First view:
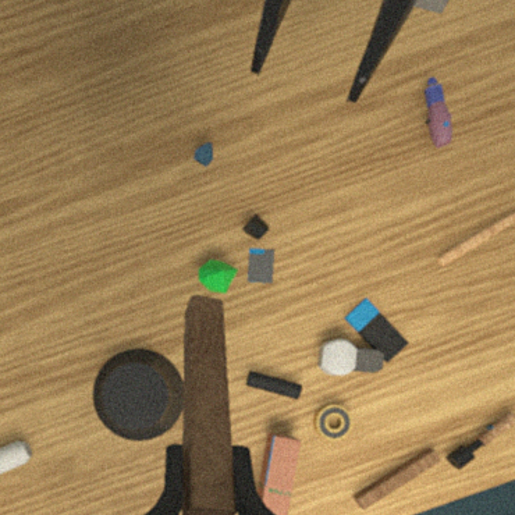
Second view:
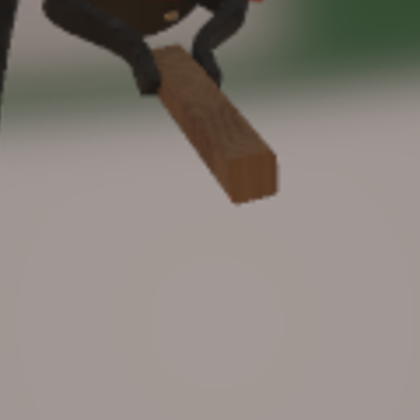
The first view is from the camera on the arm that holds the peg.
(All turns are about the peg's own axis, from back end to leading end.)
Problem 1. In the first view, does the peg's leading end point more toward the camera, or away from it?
Away

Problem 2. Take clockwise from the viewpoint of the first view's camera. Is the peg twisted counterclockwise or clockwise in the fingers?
Clockwise

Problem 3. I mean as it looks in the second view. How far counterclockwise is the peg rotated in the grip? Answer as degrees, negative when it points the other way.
+13.2

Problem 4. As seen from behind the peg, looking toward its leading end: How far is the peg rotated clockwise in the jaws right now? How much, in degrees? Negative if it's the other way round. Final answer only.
+13.2
